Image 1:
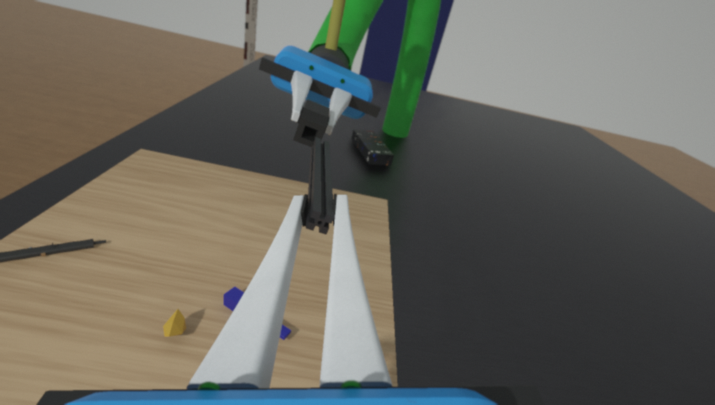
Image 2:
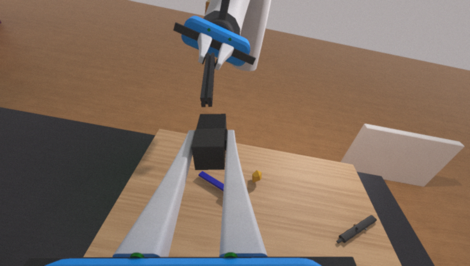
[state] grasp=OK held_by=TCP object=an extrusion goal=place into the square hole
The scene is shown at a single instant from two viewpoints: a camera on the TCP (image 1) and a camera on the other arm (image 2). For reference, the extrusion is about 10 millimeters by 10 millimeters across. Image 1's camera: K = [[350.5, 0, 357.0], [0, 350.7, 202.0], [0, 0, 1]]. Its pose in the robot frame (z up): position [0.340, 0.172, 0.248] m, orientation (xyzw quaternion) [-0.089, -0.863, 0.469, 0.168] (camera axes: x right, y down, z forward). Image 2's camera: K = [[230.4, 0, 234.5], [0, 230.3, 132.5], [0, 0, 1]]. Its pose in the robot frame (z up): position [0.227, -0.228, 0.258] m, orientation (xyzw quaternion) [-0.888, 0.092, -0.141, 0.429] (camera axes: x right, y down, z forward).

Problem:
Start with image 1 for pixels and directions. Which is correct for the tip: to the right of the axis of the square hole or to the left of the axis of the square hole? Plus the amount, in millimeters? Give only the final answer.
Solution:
right, 10 mm

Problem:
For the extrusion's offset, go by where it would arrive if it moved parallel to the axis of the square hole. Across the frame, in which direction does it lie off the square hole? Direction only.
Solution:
right

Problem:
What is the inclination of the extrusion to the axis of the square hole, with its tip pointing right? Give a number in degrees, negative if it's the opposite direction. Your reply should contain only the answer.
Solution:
-3

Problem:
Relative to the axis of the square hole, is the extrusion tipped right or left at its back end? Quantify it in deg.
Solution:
right, 3°

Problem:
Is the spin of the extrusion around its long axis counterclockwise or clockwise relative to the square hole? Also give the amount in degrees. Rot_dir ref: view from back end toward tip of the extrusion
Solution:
clockwise, 1°

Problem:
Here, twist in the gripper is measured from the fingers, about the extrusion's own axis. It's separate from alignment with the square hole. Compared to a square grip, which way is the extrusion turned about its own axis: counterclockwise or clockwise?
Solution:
clockwise

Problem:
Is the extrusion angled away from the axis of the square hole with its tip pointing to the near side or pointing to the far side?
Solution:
far side

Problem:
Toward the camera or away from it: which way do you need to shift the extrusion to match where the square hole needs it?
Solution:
Away
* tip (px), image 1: [320, 145]
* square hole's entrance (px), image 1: [309, 133]
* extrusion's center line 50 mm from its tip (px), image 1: [320, 174]
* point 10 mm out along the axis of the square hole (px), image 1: [308, 139]
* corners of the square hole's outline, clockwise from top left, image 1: [305, 125], [318, 130], [313, 141], [301, 137]
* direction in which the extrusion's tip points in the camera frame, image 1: [-0.09, -0.48, 0.87]
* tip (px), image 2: [206, 102]
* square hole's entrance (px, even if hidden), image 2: [213, 124]
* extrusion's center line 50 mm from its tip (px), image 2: [208, 76]
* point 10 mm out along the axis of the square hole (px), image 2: [214, 118]
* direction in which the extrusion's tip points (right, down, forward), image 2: [0.04, 0.65, -0.75]
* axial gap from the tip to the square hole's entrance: 28 mm
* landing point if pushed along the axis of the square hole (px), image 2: [202, 118]
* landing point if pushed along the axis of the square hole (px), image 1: [323, 130]
